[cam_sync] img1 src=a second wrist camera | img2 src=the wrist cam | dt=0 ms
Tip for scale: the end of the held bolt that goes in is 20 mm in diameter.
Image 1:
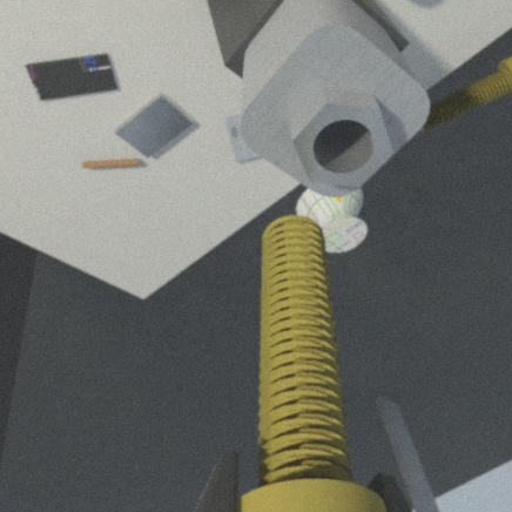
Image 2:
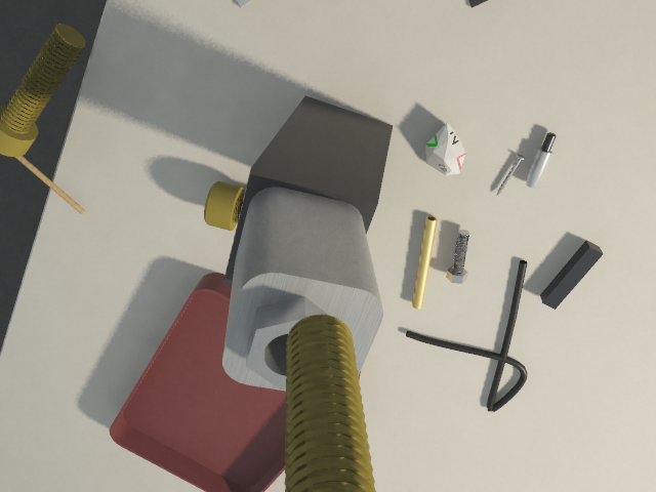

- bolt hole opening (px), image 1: [343, 147]
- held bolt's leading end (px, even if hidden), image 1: [293, 237]
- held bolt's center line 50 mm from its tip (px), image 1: [300, 379]
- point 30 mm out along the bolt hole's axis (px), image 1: [358, 198]
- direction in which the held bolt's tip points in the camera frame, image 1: [-0.04, -0.59, 0.80]
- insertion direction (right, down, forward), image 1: [-0.06, -0.54, 0.84]
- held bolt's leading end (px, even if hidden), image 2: [319, 339]
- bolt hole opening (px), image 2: [292, 355]
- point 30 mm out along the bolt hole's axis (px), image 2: [294, 422]
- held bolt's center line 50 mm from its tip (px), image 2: [329, 477]
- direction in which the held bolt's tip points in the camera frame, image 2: [-0.06, -0.47, 0.88]
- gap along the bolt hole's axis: 21 mm
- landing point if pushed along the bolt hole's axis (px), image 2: [316, 296]
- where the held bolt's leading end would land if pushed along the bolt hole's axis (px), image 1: [290, 199]

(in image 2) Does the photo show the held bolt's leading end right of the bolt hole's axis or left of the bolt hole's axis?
right

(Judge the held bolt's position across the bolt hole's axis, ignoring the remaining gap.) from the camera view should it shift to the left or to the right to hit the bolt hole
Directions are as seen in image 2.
to the left

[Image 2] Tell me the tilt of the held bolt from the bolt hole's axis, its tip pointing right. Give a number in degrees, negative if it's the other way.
0

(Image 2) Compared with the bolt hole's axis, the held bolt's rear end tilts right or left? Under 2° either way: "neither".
neither

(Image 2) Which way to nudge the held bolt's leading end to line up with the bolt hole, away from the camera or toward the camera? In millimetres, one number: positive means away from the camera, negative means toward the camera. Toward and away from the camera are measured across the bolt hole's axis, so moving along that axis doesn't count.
26

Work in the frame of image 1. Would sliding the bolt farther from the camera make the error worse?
Yes

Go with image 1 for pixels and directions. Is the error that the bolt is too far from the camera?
Yes

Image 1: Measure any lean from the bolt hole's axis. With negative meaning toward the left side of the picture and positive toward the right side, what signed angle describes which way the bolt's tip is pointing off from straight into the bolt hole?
+2°
